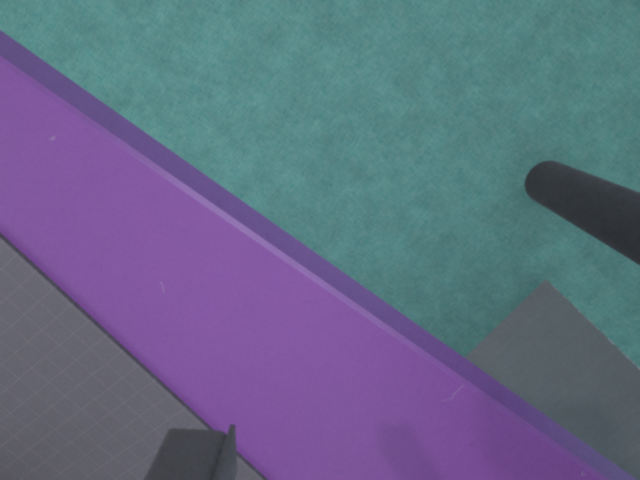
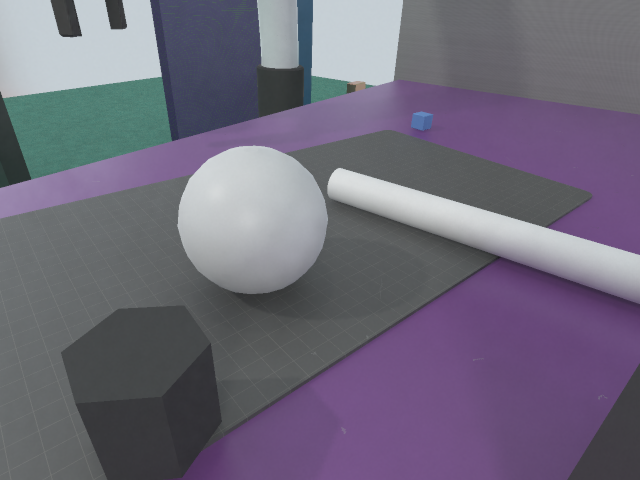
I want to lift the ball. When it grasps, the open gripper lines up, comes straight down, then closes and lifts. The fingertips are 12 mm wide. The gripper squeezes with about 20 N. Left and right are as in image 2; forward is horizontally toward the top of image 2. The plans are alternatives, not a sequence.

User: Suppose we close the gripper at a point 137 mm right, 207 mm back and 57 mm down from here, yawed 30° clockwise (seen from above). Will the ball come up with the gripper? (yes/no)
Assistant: no

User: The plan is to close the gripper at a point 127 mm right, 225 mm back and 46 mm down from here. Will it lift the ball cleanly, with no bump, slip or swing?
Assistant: No.
